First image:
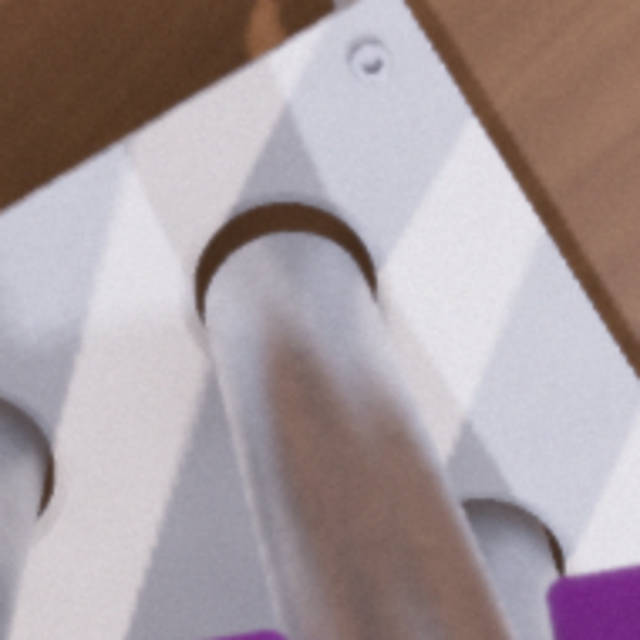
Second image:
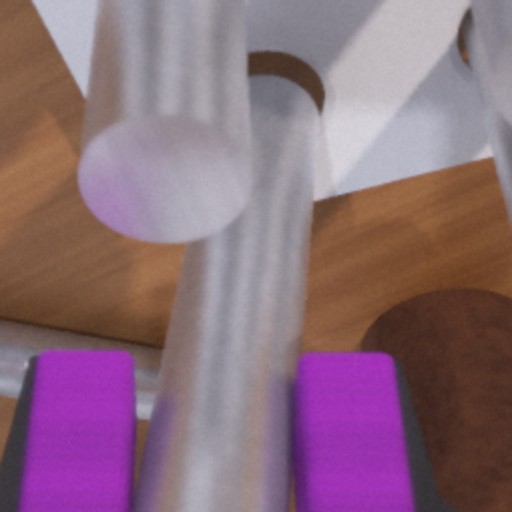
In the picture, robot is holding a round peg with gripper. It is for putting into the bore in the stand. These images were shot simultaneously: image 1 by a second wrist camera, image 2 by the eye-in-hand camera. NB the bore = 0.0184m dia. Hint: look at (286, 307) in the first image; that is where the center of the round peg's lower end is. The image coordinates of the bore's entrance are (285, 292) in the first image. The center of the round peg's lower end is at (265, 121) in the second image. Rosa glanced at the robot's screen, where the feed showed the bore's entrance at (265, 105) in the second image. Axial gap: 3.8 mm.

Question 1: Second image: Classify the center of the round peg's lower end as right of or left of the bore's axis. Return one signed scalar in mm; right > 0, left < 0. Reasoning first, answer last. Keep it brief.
Tip at (265, 121), bore at (265, 105)
Gap along the axis ≈ 3.8 mm
Pushed straight in, it lands at (264, 105)
Its miss has a component of 0.5 px left
Scale that way ≈ 6.65 px/mm
Offset = 0.5 / 6.65 = 0.1 mm
Answer: -0.1

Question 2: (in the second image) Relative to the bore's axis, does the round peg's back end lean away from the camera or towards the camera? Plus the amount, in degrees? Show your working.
Tip at (265, 121)
50 mm back along its center line: (231, 364)
If it were straight, that would be at (280, 392)
The difference has a component of 26.8 px towards the camera
At about 5.15 px/mm, that's 26.8 / 5.15 = 5.2 mm
Its back end leans asin(5.2 / 50) = 6° that way, so its tip points away from the camera
Answer: 6° towards

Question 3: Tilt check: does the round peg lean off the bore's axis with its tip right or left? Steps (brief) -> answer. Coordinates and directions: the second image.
Tip at (265, 121)
50 mm back along its center line: (231, 364)
If it were straight, that would be at (280, 392)
The difference has a component of 46.8 px left
At about 8.47 px/mm, that's 46.8 / 8.47 = 5.5 mm
Its back end leans asin(5.5 / 50) = 6° that way, so its tip points right
Answer: Right

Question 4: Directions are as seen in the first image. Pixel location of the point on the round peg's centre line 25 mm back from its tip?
(332, 445)

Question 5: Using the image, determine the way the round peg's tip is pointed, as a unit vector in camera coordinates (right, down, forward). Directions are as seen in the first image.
[-0.13, -0.34, 0.93]

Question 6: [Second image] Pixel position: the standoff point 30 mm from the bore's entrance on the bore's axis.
(273, 248)

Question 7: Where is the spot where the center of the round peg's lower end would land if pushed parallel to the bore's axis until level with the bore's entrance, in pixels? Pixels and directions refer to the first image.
(285, 291)

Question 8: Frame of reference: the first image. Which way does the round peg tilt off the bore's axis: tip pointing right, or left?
Left

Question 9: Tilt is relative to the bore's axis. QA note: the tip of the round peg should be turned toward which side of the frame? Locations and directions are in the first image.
Right

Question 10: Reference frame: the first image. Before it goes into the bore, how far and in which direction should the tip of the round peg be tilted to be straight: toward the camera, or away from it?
4° away from the camera
